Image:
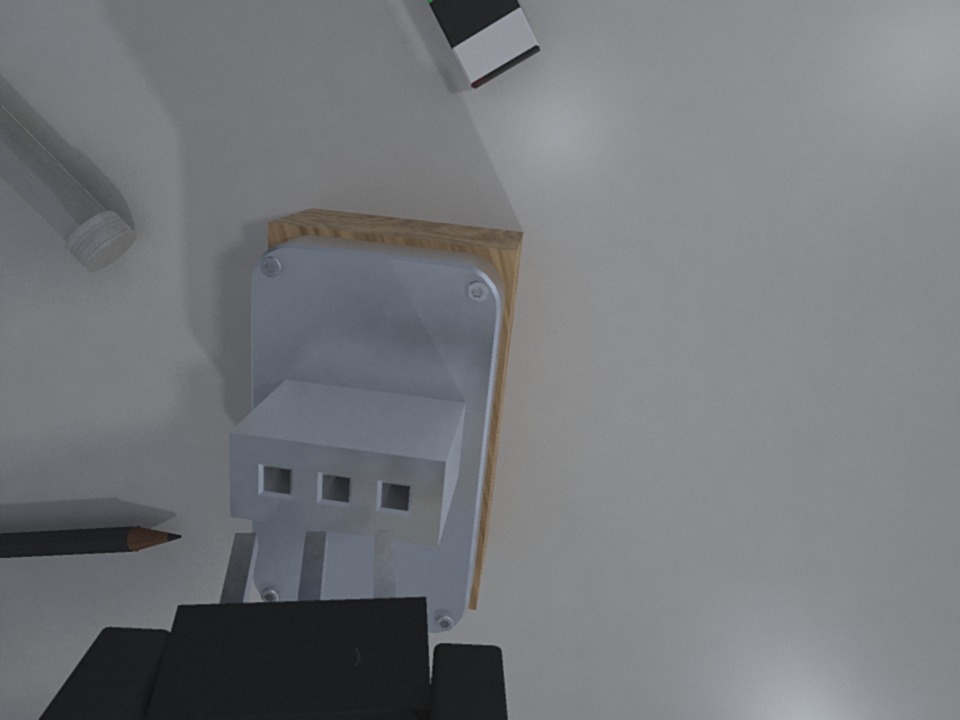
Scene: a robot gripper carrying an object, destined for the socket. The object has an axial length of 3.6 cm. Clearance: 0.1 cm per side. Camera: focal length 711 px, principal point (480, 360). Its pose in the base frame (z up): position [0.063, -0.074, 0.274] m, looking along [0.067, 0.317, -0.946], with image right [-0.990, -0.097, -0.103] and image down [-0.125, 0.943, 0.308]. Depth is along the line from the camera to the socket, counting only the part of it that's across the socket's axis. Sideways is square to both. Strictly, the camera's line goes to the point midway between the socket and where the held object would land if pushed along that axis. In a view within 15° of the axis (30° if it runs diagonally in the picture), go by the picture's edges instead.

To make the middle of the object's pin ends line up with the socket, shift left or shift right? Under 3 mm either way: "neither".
neither
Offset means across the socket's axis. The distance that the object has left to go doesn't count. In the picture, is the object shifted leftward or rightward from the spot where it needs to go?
It's shifted rightward.
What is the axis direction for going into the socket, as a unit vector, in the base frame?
[0.00, 0.00, -1.00]
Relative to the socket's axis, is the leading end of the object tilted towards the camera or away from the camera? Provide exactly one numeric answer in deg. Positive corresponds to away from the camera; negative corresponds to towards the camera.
-9.7
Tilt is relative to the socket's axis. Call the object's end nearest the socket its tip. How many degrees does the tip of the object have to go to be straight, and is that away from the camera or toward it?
9.7°, away from the camera
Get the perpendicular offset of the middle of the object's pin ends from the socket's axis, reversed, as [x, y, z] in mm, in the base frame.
[1.3, -1.2, 0.0]
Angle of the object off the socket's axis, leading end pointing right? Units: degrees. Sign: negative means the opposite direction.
-19.0
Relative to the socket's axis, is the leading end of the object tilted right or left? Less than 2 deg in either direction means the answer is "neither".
left
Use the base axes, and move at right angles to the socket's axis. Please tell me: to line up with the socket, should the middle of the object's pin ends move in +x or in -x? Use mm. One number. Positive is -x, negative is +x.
-1.3
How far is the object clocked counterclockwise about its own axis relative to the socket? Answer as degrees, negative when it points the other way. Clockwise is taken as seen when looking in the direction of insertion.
+0.7
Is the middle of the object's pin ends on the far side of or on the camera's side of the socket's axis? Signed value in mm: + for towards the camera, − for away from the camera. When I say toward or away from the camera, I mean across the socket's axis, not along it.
-0.5
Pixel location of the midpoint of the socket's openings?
(334, 490)
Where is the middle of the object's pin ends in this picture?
(316, 538)
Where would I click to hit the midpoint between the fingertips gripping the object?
(305, 659)
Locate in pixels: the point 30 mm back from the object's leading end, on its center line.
(299, 701)
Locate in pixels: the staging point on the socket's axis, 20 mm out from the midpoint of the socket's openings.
(300, 546)
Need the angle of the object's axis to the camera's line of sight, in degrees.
49.6 deg
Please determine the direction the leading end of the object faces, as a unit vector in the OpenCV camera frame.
[-0.10, -0.58, 0.81]
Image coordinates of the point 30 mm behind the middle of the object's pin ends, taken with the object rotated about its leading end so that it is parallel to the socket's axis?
(247, 656)
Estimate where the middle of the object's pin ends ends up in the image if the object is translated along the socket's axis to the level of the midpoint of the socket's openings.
(341, 496)
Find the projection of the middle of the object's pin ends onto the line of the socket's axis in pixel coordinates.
(309, 531)
